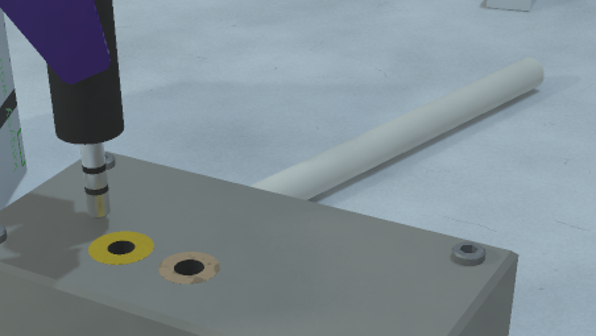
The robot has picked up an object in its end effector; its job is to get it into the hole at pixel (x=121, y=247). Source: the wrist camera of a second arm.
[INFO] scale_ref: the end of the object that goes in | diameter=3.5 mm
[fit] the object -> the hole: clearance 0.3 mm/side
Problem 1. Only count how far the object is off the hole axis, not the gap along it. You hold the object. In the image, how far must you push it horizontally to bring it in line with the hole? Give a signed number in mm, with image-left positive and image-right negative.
-3 mm
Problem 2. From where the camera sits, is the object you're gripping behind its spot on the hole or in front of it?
Behind
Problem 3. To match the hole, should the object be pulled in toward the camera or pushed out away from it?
Pulled in
